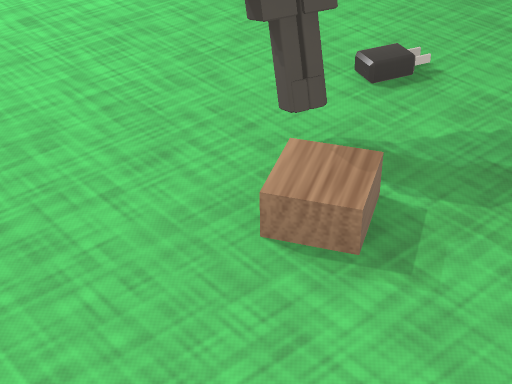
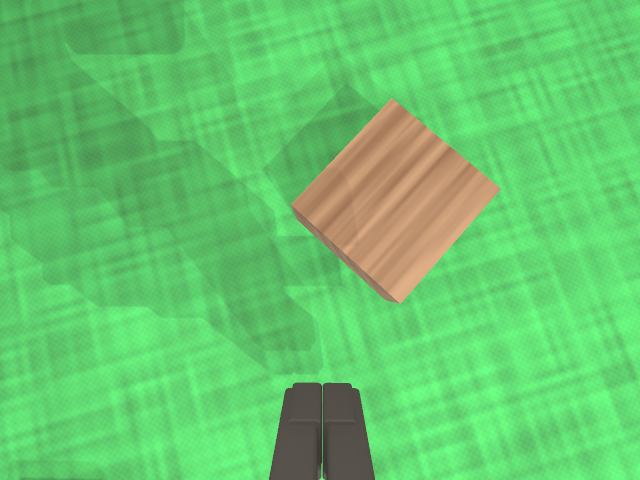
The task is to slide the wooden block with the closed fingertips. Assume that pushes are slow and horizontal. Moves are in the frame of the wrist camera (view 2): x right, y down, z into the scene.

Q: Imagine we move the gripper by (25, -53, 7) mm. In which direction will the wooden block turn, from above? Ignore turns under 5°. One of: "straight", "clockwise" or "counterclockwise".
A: counterclockwise
